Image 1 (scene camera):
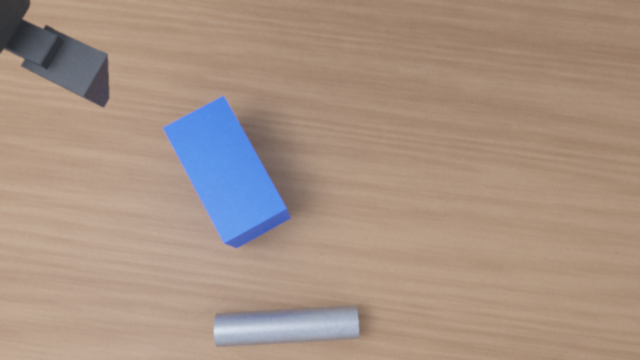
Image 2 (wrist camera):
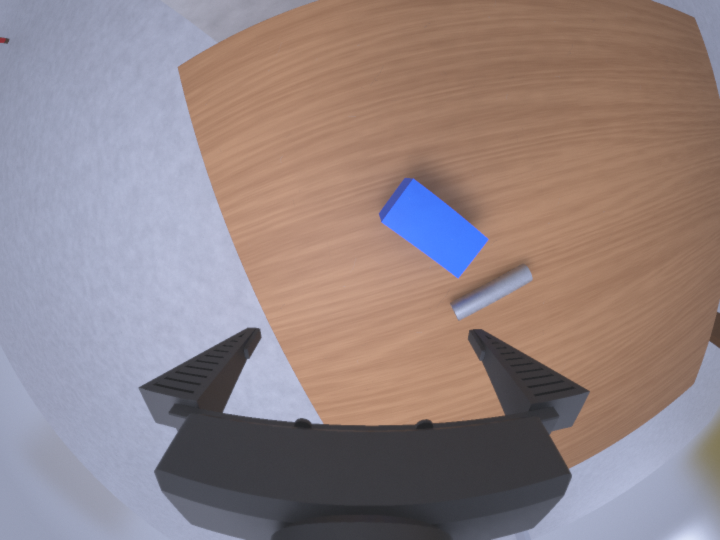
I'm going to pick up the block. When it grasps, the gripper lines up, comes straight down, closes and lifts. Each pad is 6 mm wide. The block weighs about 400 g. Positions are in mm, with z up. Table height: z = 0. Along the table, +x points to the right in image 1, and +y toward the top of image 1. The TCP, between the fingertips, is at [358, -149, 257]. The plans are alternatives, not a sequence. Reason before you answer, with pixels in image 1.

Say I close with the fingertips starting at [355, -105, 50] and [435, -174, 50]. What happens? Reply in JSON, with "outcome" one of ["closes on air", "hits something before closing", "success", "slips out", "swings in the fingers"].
Open fingertips: [137, 102] and [225, 179]
Their height above the table: 50 mm
Way in: a finger hits the block at [223, 173].
Answer: {"outcome": "hits something before closing"}

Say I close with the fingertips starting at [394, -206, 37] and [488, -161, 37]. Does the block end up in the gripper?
Open fingertips: [179, 217] and [289, 166]
Their height above the table: 37 mm
Way in: clear.
The fingers overlap it by 32 mm from their tips.
Width at the pads: 57 mm
Once gripped, the pads press on it head-on.
Weight: about 400 g
Center of mass: [230, 175], 16 mm horizontally from the middle of where it's gripped
The pads can hold that.
Answer: Yes.

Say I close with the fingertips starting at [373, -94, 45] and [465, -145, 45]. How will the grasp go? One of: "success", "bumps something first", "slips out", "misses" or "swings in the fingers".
Open fingertips: [159, 92] and [261, 147]
Their height above the table: 45 mm
Way in: clear.
The fingers overlap it by 24 mm from their tips.
They meet a corner or a slope.
That's too steep for friction to hold.
Answer: slips out

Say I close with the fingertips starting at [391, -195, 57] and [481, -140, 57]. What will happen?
Open fingertips: [171, 201] and [279, 139]
Their height above the table: 57 mm
Way in: clear.
The fingers overlap it by 12 mm from their tips.
Width at the pads: 57 mm
Once gripped, the pads press on it head-on.
Weight: about 400 g
Center of mass: [230, 175], 1 mm horizontally from the middle of where it's gripped
The pads can hold that.
Answer: It's held firmly, and lifts cleanly.

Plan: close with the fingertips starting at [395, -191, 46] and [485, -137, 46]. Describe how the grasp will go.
Open fingertips: [179, 199] and [284, 138]
Their height above the table: 46 mm
Way in: clear.
The fingers overlap it by 23 mm from their tips.
Width at the pads: 57 mm
Once gripped, the pads press on it head-on.
Weight: about 400 g
Center of mass: [230, 175], 1 mm horizontally from the middle of where it's gripped
The pads can hold that.
Answer: It's held firmly, and lifts cleanly.

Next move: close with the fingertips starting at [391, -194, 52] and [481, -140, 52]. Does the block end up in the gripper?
Open fingertips: [172, 202] and [279, 140]
Their height above the table: 52 mm
Way in: clear.
The fingers overlap it by 17 mm from their tips.
Width at the pads: 57 mm
Once gripped, the pads press on it head-on.
Weight: about 400 g
Center of mass: [230, 175], 2 mm horizontally from the middle of where it's gripped
The pads can hold that.
Answer: Yes.
